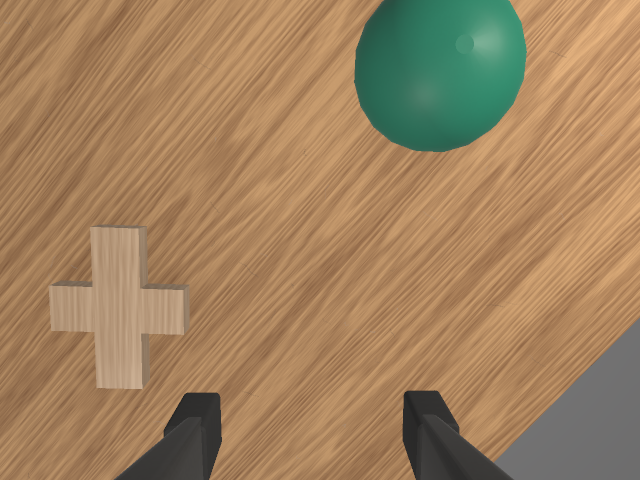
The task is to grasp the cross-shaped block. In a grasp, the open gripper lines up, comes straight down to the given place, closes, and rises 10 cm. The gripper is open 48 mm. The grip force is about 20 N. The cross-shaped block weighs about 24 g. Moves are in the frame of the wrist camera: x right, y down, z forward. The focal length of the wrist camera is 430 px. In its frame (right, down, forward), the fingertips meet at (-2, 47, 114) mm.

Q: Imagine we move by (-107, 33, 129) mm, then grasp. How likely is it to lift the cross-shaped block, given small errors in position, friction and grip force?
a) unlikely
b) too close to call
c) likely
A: c
